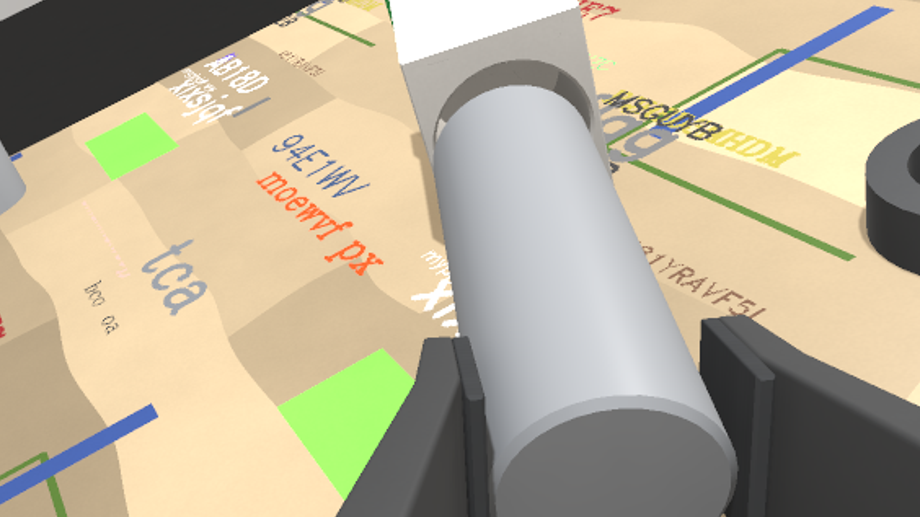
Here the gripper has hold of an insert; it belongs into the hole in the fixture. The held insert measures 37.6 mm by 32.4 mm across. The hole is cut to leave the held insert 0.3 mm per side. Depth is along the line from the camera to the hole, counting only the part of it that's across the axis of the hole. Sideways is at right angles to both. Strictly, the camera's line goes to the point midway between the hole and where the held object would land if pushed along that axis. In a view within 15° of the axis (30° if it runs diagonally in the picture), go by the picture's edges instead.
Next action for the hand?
Turn the insert 13° counterclockwise, as seen from its rear end. Shift the insert 2 mm right. Then slide it straight in.
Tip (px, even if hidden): x=510, y=157
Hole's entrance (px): x=513, y=137
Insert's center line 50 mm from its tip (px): x=549, y=288
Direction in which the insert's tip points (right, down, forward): [0.03, -0.60, 0.80]
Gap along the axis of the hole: 8 mm
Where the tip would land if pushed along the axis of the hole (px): x=504, y=140
